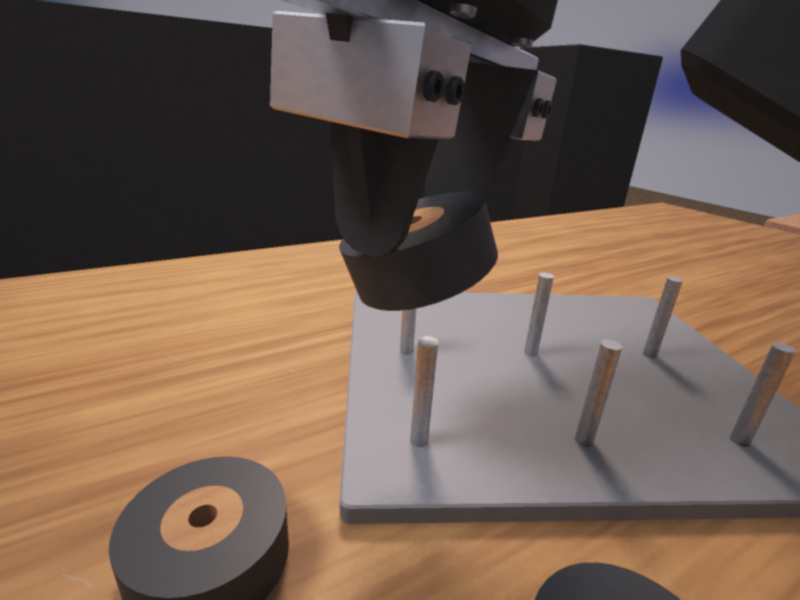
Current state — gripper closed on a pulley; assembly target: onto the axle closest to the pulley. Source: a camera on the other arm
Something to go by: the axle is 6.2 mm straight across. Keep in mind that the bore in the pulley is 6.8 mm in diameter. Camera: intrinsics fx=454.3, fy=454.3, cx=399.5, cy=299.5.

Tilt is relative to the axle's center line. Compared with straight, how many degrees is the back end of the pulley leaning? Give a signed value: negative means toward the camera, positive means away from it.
-3°
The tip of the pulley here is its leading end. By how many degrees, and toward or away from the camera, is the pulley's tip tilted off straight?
3 degrees, away from the camera.
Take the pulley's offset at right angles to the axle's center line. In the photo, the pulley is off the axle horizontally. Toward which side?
The left side
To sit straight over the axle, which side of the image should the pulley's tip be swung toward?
Left
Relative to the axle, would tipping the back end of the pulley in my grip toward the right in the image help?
Yes
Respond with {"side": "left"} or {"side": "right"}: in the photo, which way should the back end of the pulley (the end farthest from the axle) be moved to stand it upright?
{"side": "right"}
